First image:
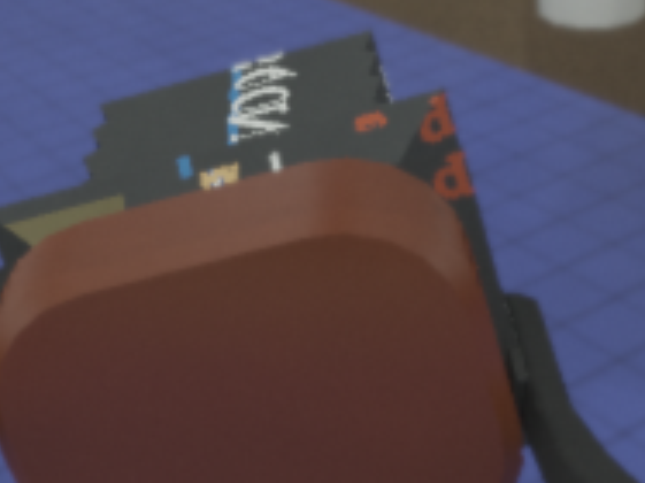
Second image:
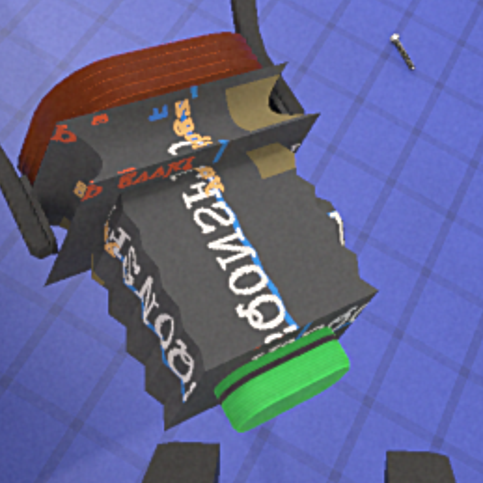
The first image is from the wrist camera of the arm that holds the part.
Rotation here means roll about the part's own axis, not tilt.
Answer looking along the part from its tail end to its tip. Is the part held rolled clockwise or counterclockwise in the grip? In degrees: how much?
18° counterclockwise

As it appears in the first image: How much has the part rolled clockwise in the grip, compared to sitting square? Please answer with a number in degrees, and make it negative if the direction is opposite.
-18

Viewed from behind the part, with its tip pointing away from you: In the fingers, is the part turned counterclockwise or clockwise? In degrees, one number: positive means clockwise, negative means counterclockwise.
-18

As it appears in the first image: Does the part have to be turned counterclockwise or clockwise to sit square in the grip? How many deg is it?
18° clockwise
